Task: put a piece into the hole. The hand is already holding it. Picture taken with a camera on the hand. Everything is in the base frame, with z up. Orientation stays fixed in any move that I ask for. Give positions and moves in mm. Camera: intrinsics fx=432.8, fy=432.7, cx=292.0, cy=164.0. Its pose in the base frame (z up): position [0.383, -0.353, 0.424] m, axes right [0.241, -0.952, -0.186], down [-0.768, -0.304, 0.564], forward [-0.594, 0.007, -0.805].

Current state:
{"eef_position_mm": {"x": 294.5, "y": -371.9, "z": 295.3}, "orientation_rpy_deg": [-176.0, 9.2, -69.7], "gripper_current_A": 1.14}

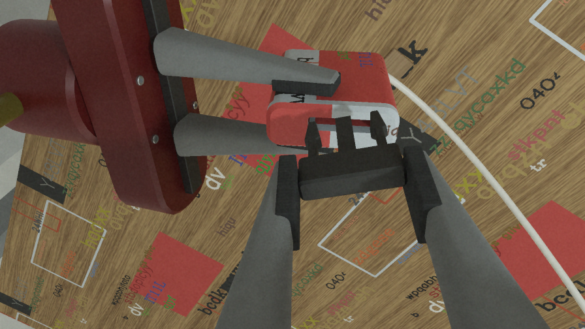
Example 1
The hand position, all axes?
{"x": 294.5, "y": -371.9, "z": 295.3}
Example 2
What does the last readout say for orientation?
[-176.0, 9.2, -69.7]
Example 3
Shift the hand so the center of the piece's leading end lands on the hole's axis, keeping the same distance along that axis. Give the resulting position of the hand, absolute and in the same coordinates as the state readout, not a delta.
{"x": 285.4, "y": -375.6, "z": 295.2}
